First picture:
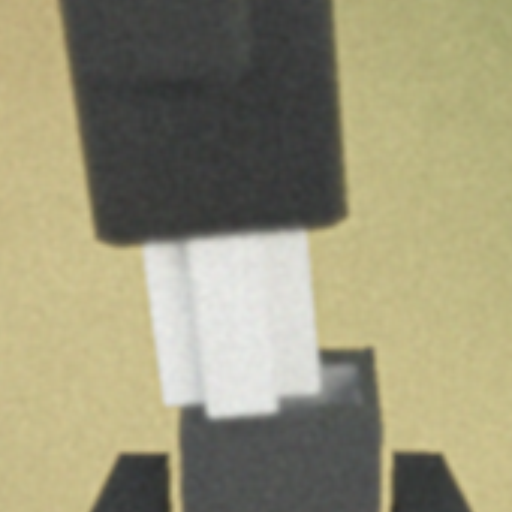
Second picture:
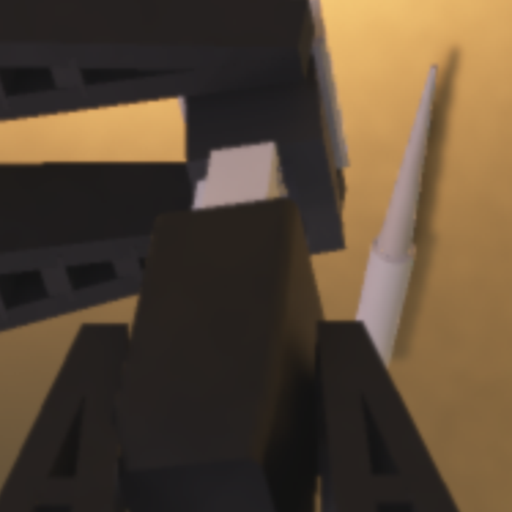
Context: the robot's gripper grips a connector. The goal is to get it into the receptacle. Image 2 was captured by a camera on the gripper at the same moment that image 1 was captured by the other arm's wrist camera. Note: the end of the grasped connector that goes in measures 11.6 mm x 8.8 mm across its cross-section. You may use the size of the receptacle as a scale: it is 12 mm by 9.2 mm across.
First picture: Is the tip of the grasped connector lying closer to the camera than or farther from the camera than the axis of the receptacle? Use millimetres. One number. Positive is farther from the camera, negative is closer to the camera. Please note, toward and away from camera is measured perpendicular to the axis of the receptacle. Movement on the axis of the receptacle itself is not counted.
-0.8
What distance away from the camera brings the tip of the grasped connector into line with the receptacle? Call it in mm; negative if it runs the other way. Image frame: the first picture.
+0.8
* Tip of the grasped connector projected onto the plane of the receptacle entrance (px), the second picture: (254, 186)
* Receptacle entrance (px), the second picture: (267, 207)
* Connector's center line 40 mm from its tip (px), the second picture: (219, 447)
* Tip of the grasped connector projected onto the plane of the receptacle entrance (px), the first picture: (242, 389)
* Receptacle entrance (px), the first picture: (280, 384)
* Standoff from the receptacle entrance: 0.9 mm
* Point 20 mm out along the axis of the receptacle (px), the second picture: (276, 332)
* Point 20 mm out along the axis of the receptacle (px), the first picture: (279, 133)
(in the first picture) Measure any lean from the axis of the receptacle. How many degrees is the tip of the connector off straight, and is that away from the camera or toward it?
6°, away from the camera
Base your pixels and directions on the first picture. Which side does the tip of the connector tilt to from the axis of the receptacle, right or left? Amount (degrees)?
Right, 5°
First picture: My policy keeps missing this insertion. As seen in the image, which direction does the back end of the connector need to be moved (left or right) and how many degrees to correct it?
Right, 5 degrees
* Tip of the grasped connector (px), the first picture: (242, 378)
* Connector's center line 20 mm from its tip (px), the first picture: (214, 135)
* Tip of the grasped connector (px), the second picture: (254, 192)
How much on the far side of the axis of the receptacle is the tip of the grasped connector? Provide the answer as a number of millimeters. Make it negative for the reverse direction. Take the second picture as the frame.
-2.8
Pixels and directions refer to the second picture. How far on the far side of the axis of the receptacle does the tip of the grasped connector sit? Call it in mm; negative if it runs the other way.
-2.8
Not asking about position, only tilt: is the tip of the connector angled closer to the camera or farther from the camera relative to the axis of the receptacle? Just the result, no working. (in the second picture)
Farther
